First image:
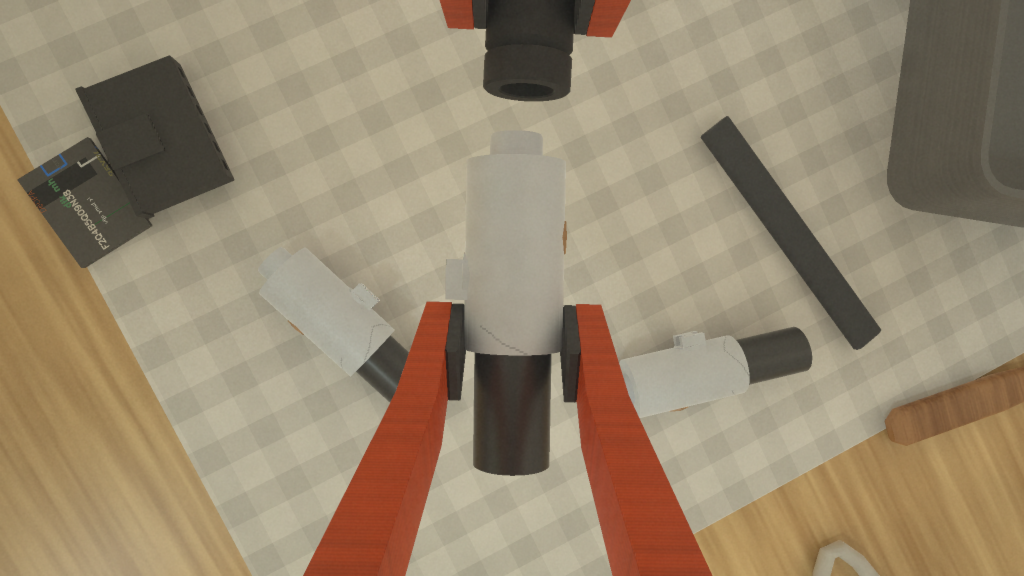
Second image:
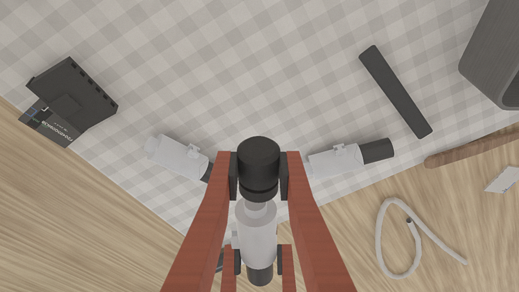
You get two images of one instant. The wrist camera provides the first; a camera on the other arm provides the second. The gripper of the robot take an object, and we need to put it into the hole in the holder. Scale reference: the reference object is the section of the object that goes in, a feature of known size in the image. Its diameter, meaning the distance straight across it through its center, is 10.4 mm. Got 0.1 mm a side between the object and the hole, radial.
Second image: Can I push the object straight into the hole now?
No. Swing the object's tail end 2° to the left, pivoting on its tip. Move the object 1.5 mm to the right and 0.7 mm further from the camera. Then guide it straight in.
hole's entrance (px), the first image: [526, 91]
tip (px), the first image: [516, 135]
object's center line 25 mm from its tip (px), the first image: [514, 262]
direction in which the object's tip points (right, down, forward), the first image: [0.02, -1.00, -0.04]
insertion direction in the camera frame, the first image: [0.05, -1.00, -0.04]
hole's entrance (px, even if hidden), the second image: [258, 187]
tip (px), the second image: [255, 202]
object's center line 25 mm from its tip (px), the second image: [257, 234]
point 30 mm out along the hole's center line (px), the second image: [258, 228]
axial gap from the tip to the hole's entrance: 8.9 mm
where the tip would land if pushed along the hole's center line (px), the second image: [255, 189]
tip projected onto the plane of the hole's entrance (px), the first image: [519, 89]
